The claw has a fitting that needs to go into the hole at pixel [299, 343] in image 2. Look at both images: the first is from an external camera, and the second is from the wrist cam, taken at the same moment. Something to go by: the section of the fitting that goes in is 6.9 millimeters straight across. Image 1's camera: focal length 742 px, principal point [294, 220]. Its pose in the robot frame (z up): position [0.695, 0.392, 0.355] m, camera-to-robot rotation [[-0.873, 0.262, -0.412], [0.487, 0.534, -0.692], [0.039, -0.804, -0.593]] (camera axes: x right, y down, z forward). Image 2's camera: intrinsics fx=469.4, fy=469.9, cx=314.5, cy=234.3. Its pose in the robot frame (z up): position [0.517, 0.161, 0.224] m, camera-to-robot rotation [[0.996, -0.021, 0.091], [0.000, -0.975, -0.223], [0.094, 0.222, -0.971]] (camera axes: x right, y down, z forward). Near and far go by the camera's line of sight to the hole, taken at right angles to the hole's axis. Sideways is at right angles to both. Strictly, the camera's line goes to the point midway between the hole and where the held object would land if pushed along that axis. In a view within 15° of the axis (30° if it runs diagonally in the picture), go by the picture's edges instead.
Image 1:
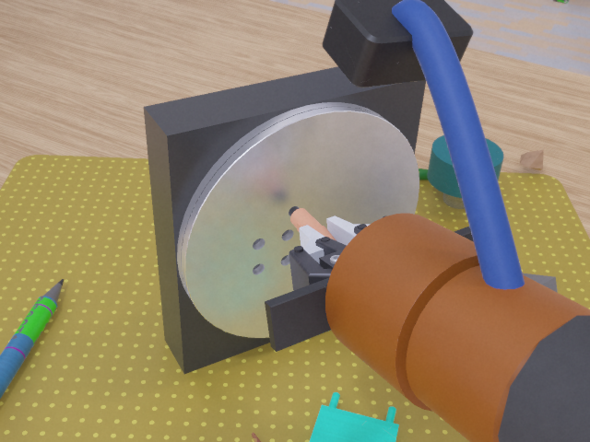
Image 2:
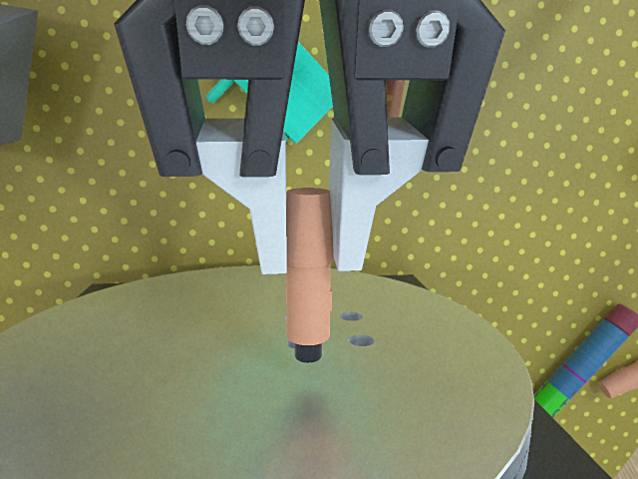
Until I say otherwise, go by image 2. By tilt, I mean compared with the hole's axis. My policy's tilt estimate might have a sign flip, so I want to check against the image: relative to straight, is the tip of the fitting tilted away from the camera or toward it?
The tip is tilted away from the camera.

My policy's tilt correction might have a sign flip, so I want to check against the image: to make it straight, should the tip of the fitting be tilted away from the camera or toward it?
The tip should be tilted toward the camera.

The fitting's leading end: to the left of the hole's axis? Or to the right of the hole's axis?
Right

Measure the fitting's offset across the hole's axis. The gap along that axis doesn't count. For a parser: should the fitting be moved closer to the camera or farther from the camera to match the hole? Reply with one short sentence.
It should be moved farther from the camera.

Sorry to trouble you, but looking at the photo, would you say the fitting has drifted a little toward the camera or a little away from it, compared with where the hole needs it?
toward
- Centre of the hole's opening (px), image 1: [287, 235]
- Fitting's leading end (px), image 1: [293, 211]
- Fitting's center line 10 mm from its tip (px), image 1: [302, 220]
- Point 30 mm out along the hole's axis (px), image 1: [313, 265]
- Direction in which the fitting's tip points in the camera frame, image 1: [-0.49, -0.51, 0.71]
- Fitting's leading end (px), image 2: [308, 356]
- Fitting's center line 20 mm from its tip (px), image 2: [308, 281]
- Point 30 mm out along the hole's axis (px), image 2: [299, 245]
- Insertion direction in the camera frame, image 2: [0.00, 0.97, 0.22]
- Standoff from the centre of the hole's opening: 0.69 cm
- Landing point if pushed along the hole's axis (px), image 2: [308, 381]
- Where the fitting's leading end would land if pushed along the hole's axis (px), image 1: [287, 204]

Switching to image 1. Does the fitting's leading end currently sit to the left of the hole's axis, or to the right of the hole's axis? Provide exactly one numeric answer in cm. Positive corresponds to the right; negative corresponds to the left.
1.16

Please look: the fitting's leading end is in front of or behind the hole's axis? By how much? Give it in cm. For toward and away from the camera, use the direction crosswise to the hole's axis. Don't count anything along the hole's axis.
In front, 1.84 cm

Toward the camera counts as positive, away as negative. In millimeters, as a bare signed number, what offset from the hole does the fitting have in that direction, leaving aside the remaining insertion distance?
18.4
